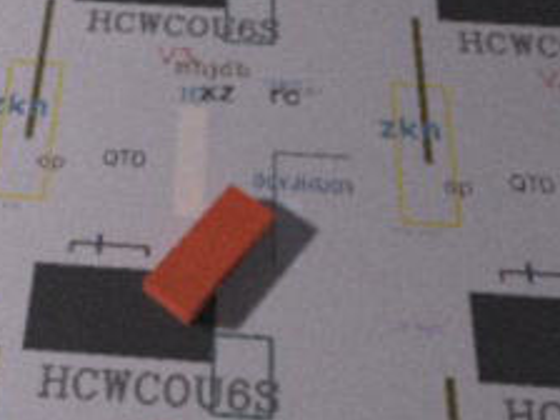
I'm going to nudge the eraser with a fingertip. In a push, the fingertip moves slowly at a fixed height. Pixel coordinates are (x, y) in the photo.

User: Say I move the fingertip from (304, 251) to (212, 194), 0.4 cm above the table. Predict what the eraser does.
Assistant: It slides, and turns counterclockwise by about 55° (seen from above).
